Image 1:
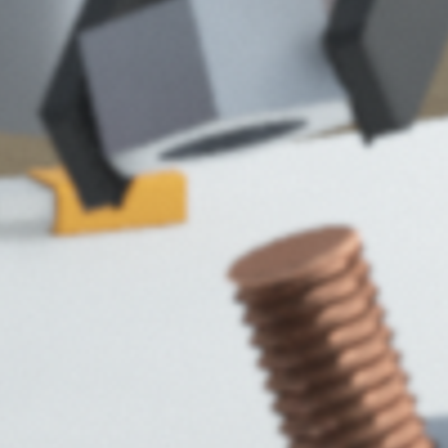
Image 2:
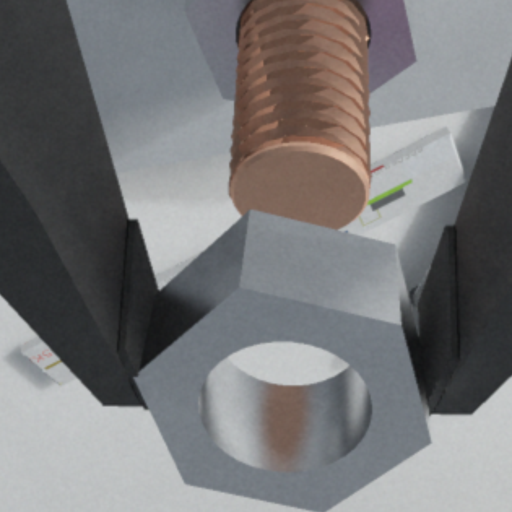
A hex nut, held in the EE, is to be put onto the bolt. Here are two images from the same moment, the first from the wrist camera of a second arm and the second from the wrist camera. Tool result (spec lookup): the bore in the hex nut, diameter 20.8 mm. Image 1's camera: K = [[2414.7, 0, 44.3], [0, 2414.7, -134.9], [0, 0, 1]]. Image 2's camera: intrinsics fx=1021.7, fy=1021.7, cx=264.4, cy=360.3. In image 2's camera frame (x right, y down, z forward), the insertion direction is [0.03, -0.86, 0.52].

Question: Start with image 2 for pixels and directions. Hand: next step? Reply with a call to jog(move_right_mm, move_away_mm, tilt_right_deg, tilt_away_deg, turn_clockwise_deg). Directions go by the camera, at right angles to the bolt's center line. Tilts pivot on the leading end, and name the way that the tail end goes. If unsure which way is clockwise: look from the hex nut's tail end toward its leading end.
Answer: jog(0.8, -5.4, 1, 20, 0)
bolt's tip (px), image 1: [290, 249]
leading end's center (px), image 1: [232, 140]
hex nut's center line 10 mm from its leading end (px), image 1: [215, 68]
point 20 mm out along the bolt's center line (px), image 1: [243, 110]
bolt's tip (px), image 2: [299, 196]
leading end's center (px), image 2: [290, 325]
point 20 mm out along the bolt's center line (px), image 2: [297, 318]
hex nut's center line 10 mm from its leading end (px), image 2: [287, 373]
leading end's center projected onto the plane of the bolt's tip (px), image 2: [293, 221]
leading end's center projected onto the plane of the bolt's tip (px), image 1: [275, 263]
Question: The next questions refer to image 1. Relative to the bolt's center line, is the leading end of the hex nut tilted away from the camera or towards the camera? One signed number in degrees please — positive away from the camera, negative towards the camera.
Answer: -19
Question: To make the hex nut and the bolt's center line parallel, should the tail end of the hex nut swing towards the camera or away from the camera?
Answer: towards
